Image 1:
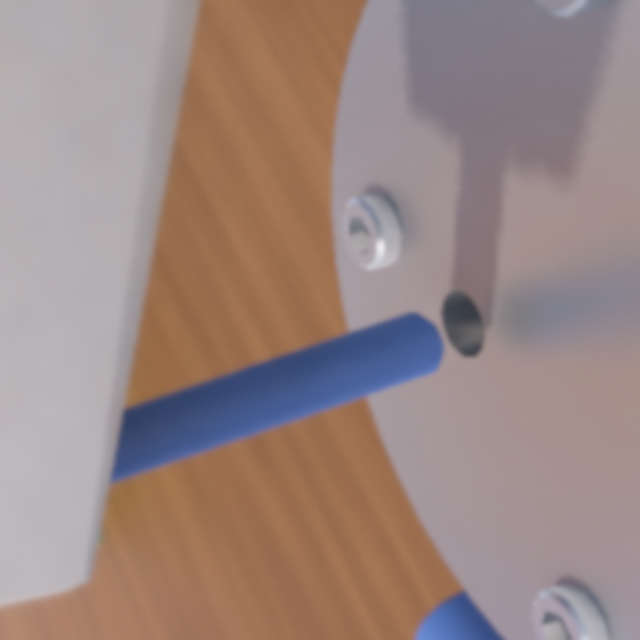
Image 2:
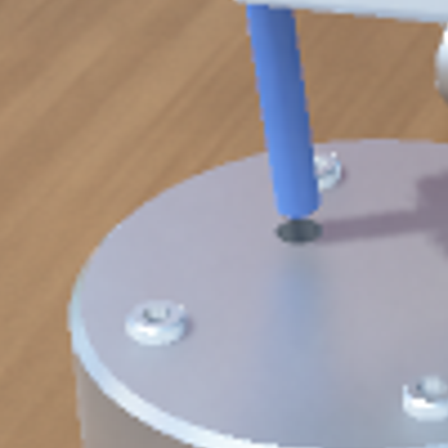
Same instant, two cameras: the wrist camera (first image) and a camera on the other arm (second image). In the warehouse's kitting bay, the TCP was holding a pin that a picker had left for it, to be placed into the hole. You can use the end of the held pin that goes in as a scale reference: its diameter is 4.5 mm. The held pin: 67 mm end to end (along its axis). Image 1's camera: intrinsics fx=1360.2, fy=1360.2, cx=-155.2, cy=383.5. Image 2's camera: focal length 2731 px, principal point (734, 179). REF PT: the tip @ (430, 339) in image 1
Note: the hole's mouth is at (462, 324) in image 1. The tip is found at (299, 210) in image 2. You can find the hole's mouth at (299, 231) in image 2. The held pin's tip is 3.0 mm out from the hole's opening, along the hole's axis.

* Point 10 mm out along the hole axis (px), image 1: (330, 359)
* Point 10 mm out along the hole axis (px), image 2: (295, 147)
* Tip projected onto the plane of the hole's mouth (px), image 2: (300, 235)
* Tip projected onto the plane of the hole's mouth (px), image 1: (469, 329)
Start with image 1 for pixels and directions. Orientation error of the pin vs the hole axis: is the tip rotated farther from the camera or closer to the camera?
Closer
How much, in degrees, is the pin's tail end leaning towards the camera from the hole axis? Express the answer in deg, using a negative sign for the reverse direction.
-2.6
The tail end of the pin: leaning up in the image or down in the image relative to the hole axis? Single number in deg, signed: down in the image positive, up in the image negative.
3.8
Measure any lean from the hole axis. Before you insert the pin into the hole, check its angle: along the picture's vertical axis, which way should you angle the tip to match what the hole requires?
Down
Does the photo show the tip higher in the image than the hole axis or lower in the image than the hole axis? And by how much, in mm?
0.4 mm lower
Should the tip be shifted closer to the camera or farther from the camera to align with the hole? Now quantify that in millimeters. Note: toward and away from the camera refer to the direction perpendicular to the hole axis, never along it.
0.6 mm farther
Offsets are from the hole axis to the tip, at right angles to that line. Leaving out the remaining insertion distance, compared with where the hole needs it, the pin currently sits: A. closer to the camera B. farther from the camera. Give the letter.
A
